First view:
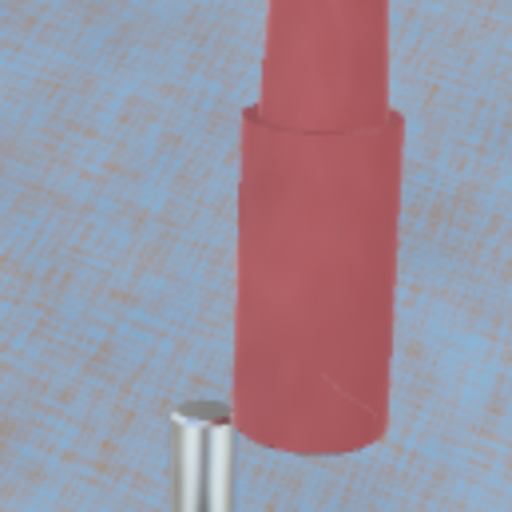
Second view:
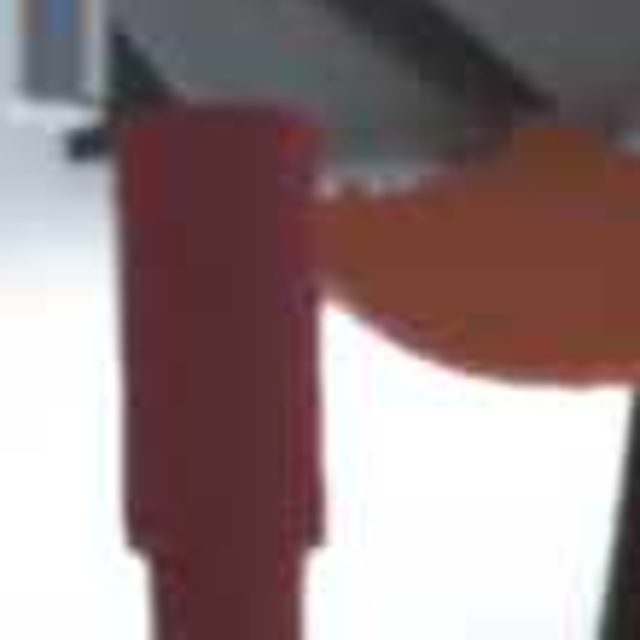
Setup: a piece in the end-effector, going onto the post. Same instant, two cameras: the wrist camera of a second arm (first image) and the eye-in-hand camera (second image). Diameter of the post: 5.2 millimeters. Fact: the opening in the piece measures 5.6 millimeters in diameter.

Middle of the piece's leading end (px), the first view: (309, 424)
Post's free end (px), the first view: (203, 409)
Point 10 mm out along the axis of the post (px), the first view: (205, 283)
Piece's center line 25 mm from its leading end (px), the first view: (323, 94)
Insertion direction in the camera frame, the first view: [0.00, 0.97, 0.23]
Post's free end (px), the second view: (59, 116)
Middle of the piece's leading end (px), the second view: (214, 127)
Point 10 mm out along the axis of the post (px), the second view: (57, 294)
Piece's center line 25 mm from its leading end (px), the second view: (225, 579)
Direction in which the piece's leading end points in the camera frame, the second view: [-0.01, -0.99, 0.16]
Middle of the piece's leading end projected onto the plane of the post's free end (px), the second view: (214, 121)
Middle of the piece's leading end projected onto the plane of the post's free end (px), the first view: (309, 429)
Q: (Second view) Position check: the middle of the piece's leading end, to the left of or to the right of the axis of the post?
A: Right
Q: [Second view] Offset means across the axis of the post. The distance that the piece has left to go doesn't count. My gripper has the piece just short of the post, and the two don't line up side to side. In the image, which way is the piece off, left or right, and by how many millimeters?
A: Right, 8.5 mm
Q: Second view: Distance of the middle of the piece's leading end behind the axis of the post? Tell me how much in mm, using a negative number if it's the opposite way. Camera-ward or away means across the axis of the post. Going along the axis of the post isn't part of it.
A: 0.9
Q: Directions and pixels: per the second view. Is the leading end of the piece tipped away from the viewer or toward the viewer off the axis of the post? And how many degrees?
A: Toward, 1°
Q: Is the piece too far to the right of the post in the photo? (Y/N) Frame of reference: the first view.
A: Y
